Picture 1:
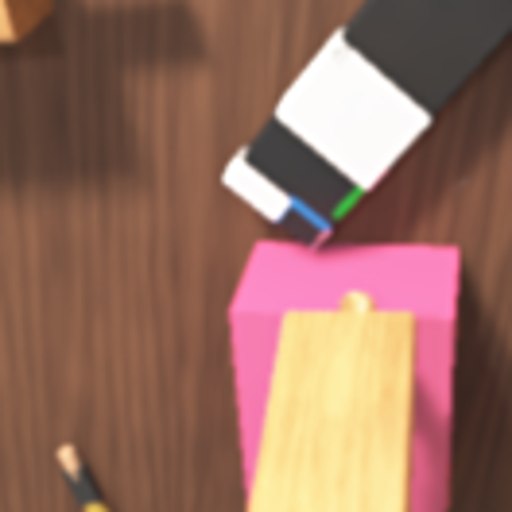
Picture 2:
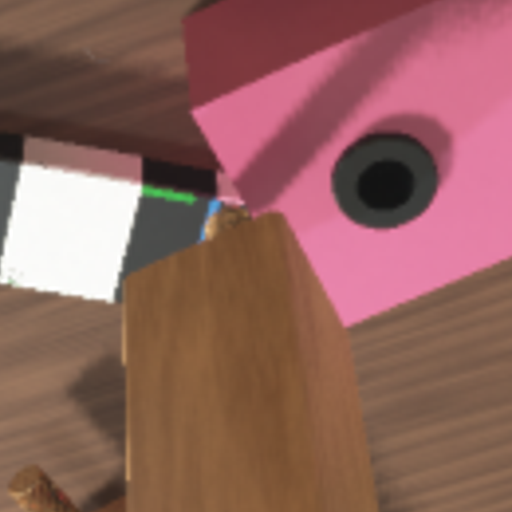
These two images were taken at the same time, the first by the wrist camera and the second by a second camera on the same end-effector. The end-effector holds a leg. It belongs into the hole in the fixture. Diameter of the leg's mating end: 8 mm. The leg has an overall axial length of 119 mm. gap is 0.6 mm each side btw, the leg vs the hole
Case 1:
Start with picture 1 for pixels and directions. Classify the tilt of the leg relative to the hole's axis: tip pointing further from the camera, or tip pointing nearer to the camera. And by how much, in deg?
further, 1°
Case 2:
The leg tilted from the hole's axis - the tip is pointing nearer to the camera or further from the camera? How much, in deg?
further, 1°
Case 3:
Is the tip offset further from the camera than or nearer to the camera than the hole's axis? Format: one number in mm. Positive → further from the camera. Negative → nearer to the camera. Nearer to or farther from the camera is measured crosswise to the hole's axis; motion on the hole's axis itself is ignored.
-24.7
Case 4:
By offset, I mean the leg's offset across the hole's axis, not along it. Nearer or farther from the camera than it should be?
nearer
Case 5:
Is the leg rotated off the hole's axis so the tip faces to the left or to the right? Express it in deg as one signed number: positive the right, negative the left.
-3
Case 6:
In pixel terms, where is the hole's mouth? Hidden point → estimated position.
(338, 403)
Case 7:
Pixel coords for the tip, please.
(357, 308)
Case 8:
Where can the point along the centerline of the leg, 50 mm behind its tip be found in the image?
(342, 447)
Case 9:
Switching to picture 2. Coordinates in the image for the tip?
(230, 228)
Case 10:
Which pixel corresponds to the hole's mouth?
(386, 185)
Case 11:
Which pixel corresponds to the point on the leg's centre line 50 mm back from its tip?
(248, 419)
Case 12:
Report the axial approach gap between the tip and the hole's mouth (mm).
0.3 mm
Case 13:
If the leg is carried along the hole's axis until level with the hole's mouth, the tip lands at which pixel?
(229, 226)
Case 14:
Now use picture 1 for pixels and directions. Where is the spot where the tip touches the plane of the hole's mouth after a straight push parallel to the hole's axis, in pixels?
(357, 307)
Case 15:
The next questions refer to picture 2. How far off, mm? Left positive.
24.7 mm
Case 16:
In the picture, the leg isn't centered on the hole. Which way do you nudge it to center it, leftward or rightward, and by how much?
Rightward, 24.7 mm
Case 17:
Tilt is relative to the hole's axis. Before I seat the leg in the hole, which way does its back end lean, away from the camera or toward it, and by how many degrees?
Toward the camera, by 3 degrees.
